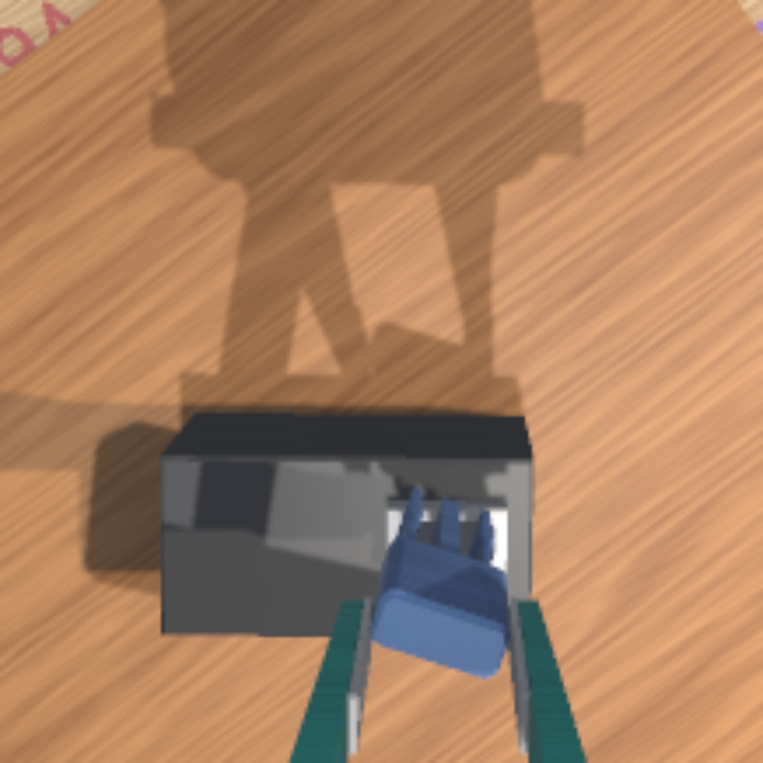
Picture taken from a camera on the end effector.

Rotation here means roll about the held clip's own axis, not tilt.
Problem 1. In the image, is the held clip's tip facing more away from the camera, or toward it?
Away
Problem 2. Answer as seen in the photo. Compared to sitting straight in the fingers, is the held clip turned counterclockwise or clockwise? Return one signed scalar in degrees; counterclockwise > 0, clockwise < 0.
-18
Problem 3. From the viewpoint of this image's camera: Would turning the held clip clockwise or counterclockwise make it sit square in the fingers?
Counterclockwise
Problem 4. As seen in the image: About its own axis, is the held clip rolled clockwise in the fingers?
Yes
